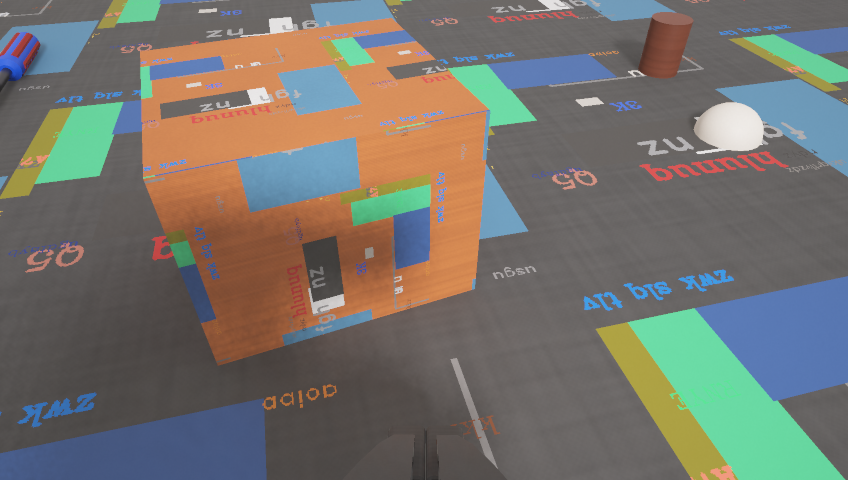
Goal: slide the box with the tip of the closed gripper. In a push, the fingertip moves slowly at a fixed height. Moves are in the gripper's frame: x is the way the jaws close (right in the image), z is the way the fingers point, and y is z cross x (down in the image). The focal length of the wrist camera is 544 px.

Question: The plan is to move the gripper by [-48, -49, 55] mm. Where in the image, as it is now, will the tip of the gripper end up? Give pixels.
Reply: [290, 253]

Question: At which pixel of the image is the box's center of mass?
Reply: [313, 174]

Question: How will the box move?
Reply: It slides, and turns clockwise by about 15° (seen from above).

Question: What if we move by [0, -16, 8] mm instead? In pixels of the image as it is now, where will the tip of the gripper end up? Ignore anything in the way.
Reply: [426, 379]
